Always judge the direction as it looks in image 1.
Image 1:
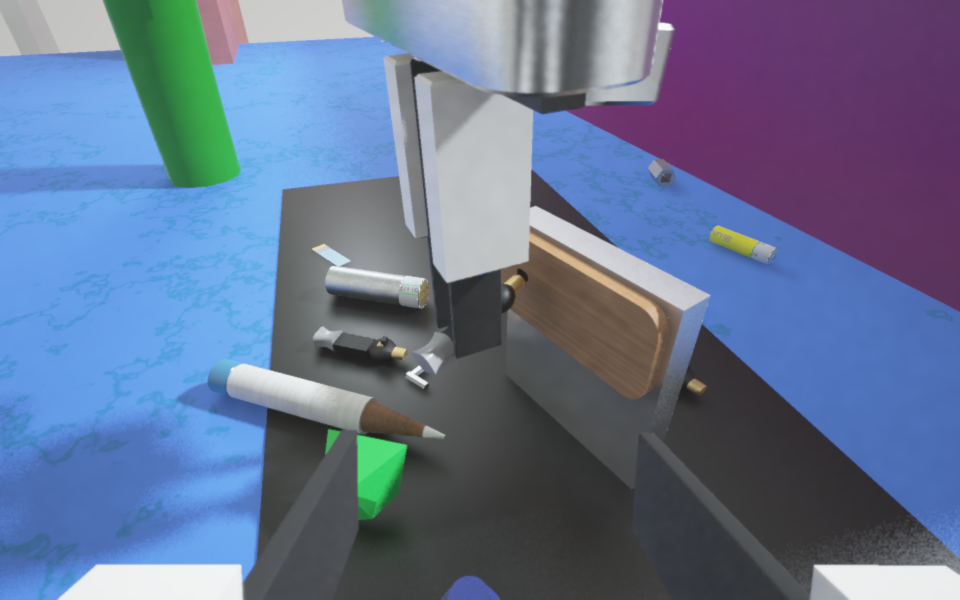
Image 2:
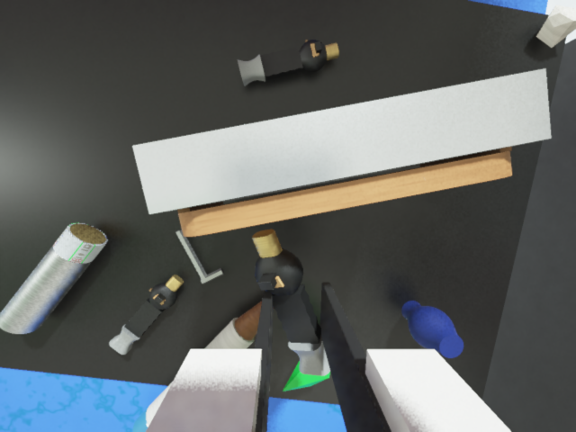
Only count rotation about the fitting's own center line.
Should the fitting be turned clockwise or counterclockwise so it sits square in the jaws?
clockwise
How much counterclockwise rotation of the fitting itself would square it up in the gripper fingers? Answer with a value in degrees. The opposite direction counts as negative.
-21
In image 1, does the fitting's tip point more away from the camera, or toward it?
away
